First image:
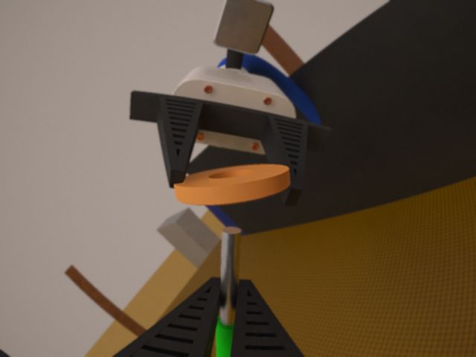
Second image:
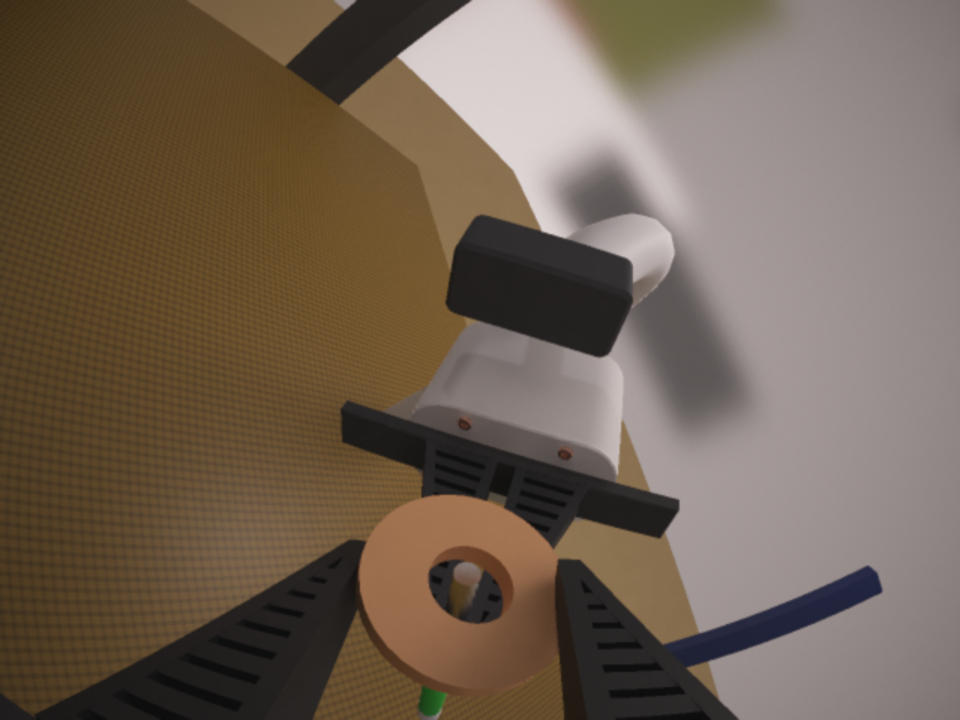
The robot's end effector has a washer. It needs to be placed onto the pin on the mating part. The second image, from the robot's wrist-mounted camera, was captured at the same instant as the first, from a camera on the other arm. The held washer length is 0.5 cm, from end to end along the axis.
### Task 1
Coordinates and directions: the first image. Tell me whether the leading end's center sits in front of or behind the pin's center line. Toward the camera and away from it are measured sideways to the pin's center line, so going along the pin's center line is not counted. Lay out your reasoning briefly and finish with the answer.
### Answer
The first image: leading end at (232, 188), pin at (231, 230)
The second image: leading end at (463, 595), pin at (467, 573)
Let g be the gap along the axis, d the offset away from the first image's camera, and s the offset to the right in the first image
s ≈ -0.2 mm
In the first image it looks 14.7 mm out along the axis: 0.93 g + 0.36 d = 14.7
In the second image it looks -4.4 mm out along the axis: 0.53 g - 0.85 d - 0.01 s = -4.4
Solving: g = 11.1 mm, d = 12.1 mm
So: behind
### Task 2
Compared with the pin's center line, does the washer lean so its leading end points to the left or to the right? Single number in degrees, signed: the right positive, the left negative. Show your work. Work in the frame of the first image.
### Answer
Leading end at (232, 188)
10 mm back along its center line: (229, 160)
If it were straight, that would be at (234, 160)
The difference has a component of 4.9 px to the left
At about 2.86 px/mm, that's 4.9 / 2.86 = 1.7 mm
Its tail end leans asin(1.7 / 10) = 10° that way, so its leading end points to the right
So: 10
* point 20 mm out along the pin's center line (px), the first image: (234, 167)
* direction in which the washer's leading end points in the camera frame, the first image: [0.12, 0.98, 0.17]
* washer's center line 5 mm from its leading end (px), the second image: (471, 584)
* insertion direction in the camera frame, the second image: [-0.17, 0.81, 0.56]
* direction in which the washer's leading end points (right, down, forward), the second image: [-0.33, 0.76, 0.55]
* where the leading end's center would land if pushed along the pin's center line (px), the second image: (456, 620)
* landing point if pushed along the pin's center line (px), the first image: (231, 218)
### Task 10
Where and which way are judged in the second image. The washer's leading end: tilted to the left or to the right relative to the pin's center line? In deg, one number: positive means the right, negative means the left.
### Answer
-10
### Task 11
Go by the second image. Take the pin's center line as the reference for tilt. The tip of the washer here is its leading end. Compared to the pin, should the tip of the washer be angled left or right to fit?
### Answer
Right.
